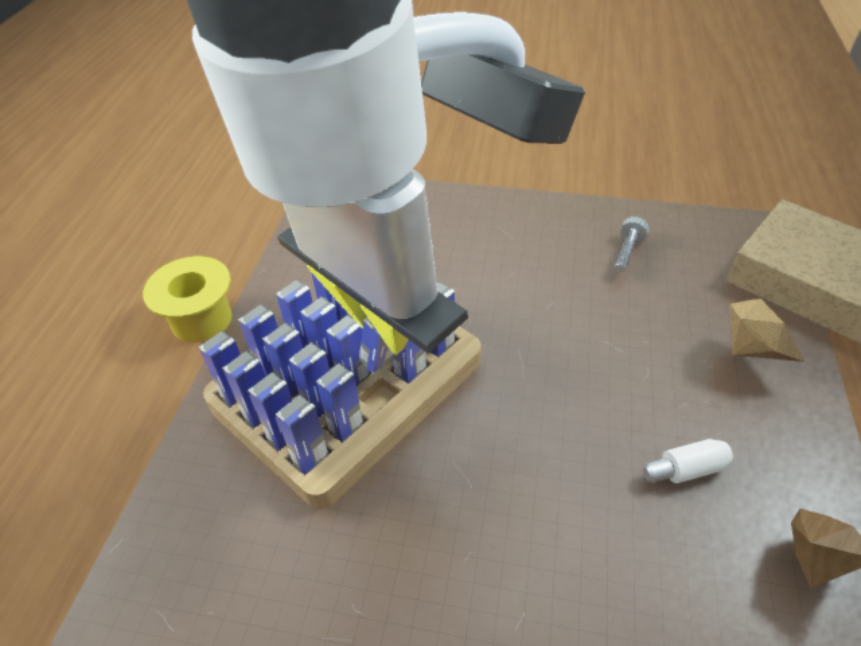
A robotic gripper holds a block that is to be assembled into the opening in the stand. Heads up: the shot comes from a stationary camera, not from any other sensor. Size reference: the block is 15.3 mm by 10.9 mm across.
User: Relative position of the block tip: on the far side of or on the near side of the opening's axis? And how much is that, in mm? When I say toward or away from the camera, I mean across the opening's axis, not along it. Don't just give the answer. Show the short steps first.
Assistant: Tip at (376, 358), opening at (378, 393)
Gap along the axis ≈ 29.3 mm
Pushed straight in, it lands at (381, 391)
Its miss has a component of 1.6 px to the far side
Scale that way ≈ 1.44 px/mm
Offset = 1.6 / 1.44 = 1.1 mm
So: far side, 1.1 mm
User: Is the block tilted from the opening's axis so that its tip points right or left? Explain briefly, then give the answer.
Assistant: Tip at (376, 358)
20 mm back along its center line: (379, 343)
If it were straight, that would be at (373, 333)
The difference has a component of 4.9 px right
At about 2.01 px/mm, that's 4.9 / 2.01 = 2.4 mm
Its rear end leans asin(2.4 / 20) = 7° that way, so its tip points left
So: left
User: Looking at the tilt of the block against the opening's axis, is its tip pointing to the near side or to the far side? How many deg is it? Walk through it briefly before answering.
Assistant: Tip at (376, 358)
20 mm back along its center line: (379, 343)
If it were straight, that would be at (373, 333)
The difference has a component of 9.2 px to the near side
At about 1.5 px/mm, that's 9.2 / 1.5 = 6.1 mm
Its rear end leans asin(6.1 / 20) = 18° that way, so its tip points to the far side
So: far side, 18°
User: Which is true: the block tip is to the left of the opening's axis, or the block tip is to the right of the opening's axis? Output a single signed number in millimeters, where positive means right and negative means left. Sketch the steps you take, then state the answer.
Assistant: Tip at (376, 358), opening at (378, 393)
Gap along the axis ≈ 29.3 mm
Pushed straight in, it lands at (381, 391)
Its miss has a component of 2.8 px right
Scale that way ≈ 1.8 px/mm
Offset = 2.8 / 1.8 = 1.6 mm
So: 1.6
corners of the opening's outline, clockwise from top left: (357, 397), (381, 376), (400, 390), (375, 411)
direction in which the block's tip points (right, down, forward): [-0.14, 0.43, 0.89]
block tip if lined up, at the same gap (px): (374, 360)
